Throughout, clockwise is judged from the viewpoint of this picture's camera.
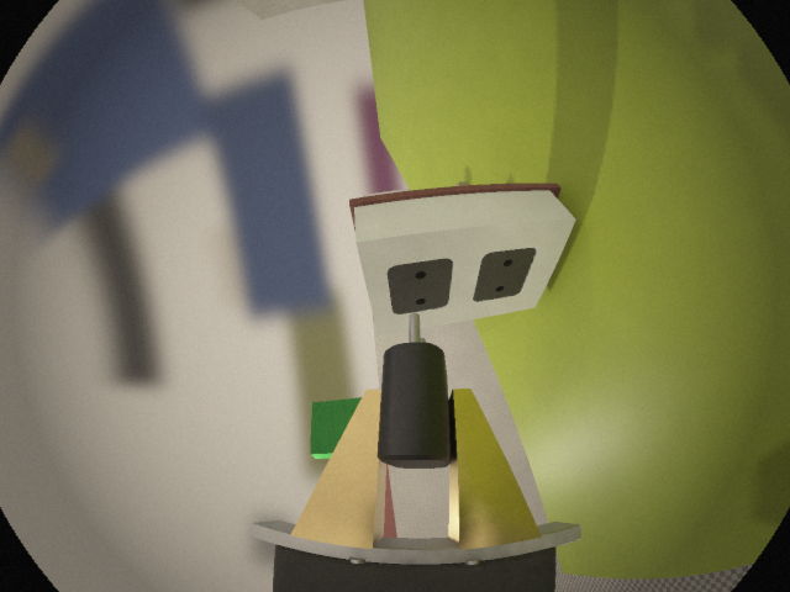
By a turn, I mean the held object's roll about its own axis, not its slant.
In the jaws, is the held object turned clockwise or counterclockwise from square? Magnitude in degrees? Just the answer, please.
8° counterclockwise
